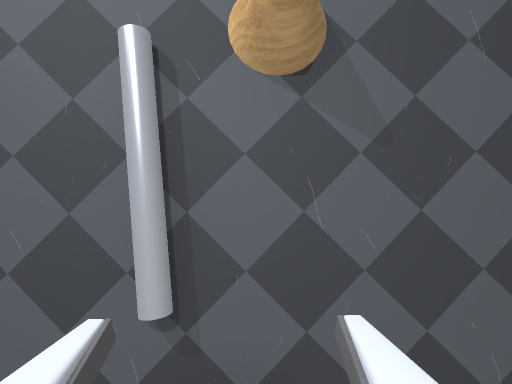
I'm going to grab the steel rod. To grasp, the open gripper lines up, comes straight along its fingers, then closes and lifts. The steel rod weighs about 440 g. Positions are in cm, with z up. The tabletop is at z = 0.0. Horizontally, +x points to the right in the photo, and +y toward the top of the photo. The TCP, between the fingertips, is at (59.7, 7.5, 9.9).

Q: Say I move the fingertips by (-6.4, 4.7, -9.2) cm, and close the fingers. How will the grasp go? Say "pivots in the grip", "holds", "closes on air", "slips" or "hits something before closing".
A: holds

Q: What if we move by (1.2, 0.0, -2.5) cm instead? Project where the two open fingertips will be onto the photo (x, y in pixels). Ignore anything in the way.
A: (175, 303) and (349, 300)

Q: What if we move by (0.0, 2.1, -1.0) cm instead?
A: (130, 255) and (326, 252)
